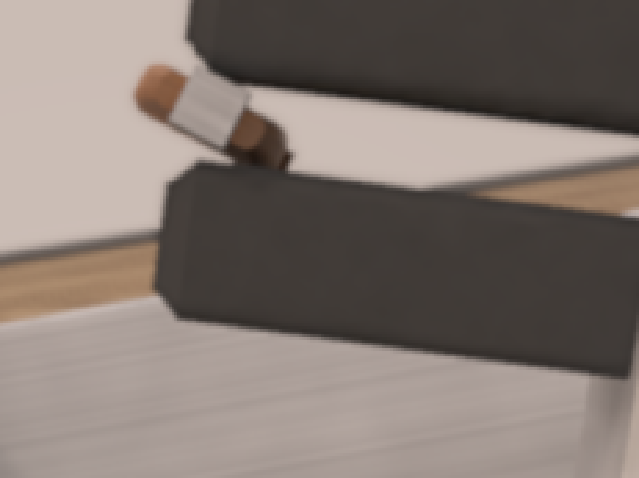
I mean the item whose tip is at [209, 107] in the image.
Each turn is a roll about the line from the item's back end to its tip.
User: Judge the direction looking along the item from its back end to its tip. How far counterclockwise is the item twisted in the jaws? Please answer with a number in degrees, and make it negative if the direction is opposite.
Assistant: +20
